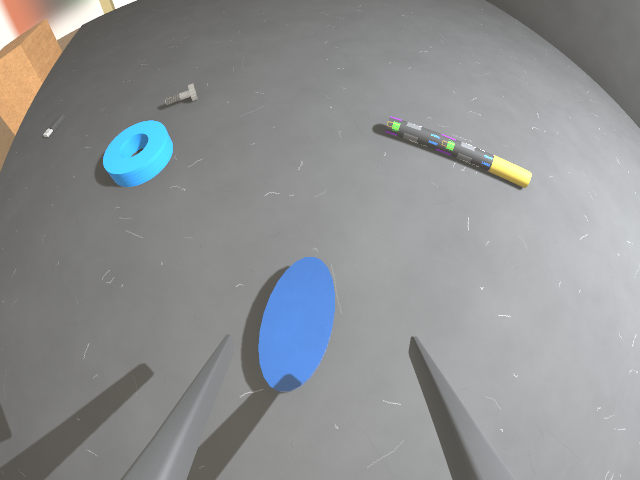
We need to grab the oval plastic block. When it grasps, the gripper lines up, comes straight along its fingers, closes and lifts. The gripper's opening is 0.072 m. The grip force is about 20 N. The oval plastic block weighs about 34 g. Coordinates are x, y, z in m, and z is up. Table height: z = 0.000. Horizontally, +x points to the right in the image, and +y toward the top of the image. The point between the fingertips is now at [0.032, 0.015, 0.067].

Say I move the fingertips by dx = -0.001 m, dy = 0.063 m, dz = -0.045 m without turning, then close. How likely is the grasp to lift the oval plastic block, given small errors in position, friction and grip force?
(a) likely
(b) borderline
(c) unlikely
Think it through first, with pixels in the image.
Open fingertips: [261, 252] and [379, 253]
Their height above the table: 0.022 m
Way in: clear.
Between the pads: nothing. They close 0.007 m to the side of it.
Answer: c
